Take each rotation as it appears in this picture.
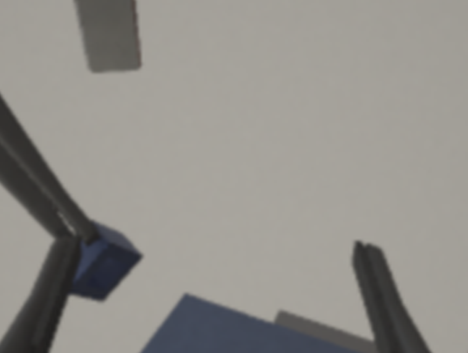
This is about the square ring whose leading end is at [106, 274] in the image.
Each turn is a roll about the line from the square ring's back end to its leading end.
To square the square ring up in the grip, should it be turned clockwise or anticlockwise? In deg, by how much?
Clockwise, 30°

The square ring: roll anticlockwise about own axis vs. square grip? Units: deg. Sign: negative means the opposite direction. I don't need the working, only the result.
30
